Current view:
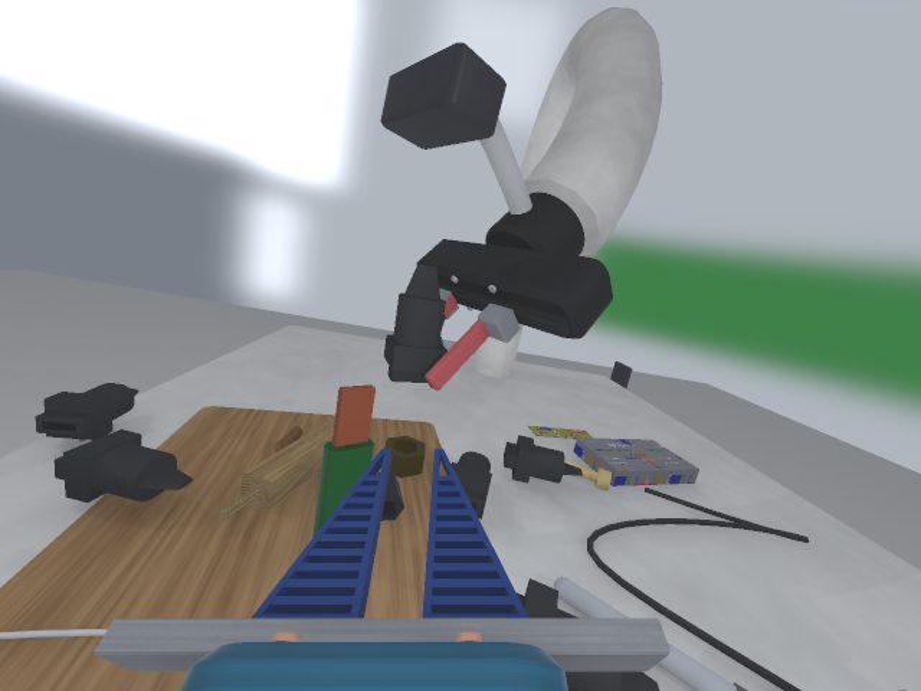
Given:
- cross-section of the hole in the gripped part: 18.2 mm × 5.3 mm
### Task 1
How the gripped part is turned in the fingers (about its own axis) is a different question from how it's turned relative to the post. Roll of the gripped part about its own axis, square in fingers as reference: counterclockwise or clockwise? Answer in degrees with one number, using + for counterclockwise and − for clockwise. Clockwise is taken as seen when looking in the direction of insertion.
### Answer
-20
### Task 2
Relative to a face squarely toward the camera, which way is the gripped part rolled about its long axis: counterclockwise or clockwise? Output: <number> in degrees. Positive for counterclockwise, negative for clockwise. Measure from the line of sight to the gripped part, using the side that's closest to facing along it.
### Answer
+16
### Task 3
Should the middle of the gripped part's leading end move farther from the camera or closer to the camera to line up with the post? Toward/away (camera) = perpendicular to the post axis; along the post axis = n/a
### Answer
closer
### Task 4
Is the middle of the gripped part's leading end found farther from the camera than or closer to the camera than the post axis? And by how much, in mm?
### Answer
farther, 18.4 mm
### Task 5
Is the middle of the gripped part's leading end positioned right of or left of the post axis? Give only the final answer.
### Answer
right
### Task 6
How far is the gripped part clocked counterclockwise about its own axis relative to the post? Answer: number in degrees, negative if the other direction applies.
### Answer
-19
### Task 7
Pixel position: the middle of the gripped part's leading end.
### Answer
(410, 379)
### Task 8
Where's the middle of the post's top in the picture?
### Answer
(358, 386)
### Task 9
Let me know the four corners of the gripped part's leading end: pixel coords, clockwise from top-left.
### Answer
(387, 375), (428, 377), (434, 383), (391, 381)
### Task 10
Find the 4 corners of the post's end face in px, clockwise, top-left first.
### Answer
(339, 386), (371, 384), (375, 387), (343, 389)
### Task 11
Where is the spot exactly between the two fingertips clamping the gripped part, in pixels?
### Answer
(409, 370)
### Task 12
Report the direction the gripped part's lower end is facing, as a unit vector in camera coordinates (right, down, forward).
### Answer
[-0.17, 0.97, 0.20]
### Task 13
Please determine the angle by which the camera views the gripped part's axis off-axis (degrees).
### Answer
72°
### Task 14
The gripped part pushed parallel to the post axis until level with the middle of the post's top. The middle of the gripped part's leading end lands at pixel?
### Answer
(410, 381)
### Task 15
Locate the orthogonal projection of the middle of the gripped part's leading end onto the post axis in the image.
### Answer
(358, 384)
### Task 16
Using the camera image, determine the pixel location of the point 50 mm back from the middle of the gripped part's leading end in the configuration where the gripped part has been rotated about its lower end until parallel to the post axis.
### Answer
(425, 292)
